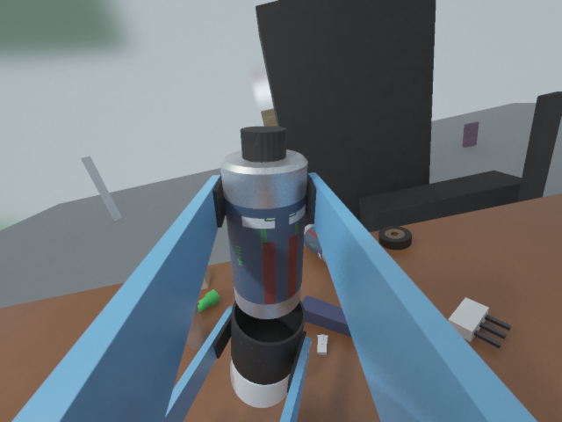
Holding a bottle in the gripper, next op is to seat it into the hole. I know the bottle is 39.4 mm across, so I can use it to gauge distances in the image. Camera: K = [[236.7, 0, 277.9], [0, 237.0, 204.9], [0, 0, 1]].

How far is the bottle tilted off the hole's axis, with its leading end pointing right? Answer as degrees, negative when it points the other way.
6
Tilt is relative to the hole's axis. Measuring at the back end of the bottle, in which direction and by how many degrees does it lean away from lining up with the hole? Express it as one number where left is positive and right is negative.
+6°
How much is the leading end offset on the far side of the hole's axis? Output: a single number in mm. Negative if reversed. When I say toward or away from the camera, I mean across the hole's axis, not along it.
3.3
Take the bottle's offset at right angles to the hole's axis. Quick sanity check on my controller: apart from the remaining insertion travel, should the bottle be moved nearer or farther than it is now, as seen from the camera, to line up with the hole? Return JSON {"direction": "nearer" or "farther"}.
{"direction": "nearer"}
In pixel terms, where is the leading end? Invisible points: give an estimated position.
(268, 293)
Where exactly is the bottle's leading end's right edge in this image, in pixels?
(297, 294)
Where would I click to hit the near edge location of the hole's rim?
(265, 342)
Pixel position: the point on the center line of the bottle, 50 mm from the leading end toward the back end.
(266, 220)
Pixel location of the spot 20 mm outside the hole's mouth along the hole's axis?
(271, 285)
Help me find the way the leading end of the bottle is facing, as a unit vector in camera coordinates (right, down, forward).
[0.00, 0.90, 0.43]
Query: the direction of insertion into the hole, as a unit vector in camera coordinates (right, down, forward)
[-0.10, 0.90, 0.42]
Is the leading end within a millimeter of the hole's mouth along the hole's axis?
No
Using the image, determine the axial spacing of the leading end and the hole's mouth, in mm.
10.4 mm
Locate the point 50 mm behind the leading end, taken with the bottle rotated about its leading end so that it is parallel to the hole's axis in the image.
(275, 220)
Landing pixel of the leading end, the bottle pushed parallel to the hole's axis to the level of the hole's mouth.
(267, 305)
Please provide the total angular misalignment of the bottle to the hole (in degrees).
6 degrees
